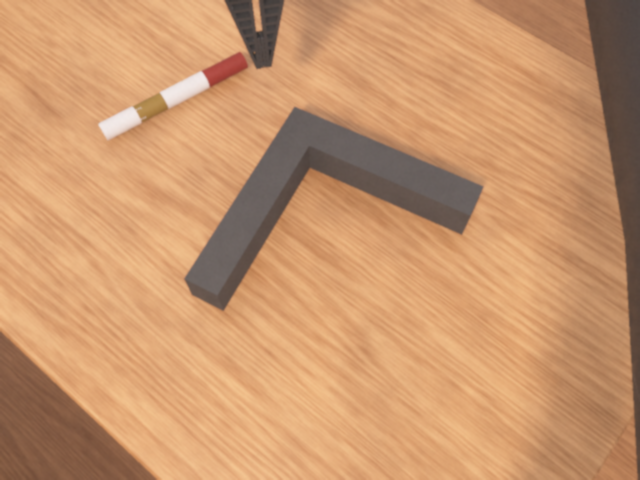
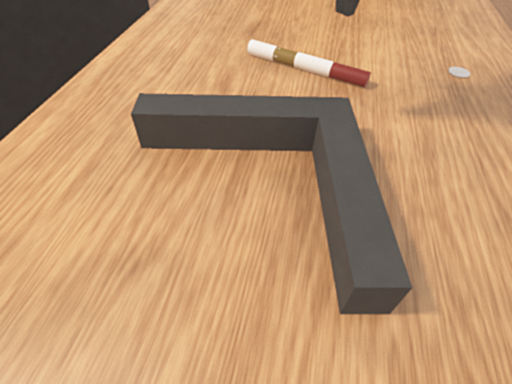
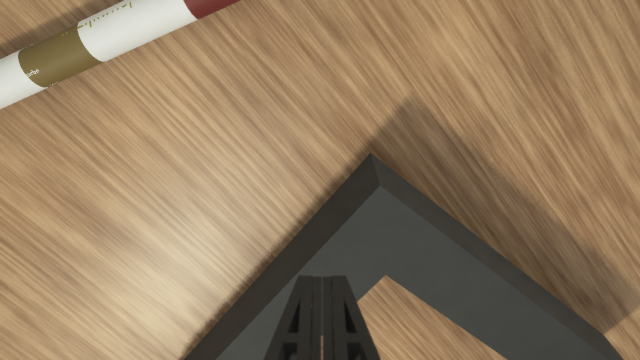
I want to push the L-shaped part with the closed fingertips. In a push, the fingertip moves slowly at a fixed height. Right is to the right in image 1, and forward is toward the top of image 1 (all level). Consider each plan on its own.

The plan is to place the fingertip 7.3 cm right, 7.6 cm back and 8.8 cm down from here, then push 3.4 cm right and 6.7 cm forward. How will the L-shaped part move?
It slides, and turns counterclockwise by about 25° (seen from above).

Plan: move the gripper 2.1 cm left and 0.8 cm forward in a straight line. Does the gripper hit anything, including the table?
No.

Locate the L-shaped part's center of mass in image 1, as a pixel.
(320, 192)

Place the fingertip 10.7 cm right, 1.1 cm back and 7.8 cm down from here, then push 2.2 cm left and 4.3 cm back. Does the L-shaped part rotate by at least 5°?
Yes

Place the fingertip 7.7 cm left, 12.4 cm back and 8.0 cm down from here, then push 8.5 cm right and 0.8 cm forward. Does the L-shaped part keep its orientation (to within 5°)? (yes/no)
no

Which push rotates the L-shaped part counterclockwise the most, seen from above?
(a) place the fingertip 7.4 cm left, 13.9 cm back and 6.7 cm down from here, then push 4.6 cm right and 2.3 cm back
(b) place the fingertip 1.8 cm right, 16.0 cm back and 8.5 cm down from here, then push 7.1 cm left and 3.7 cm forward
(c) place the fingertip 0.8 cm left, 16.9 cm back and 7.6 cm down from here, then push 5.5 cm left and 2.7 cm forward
(a)
